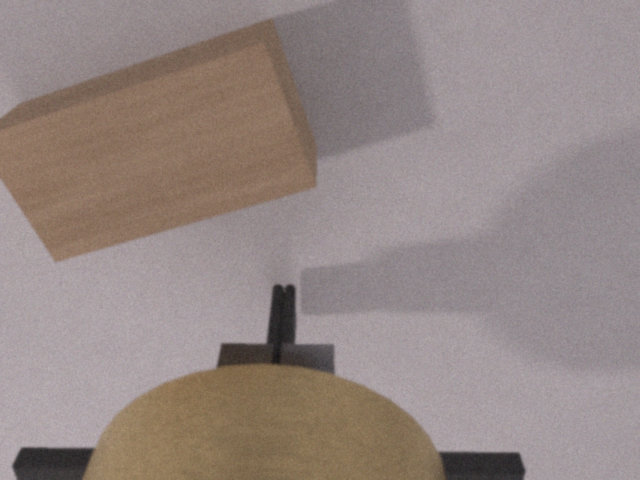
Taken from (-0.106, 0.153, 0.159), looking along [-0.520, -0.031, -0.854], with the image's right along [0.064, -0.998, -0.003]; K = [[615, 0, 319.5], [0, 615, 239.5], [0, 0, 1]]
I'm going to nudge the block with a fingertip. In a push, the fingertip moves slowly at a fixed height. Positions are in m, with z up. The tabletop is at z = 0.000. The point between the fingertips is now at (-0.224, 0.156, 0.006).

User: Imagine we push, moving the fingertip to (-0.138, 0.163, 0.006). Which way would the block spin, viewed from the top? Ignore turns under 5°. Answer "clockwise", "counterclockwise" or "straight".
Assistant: counterclockwise

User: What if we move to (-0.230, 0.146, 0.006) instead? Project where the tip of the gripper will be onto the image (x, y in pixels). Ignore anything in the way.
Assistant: (316, 323)
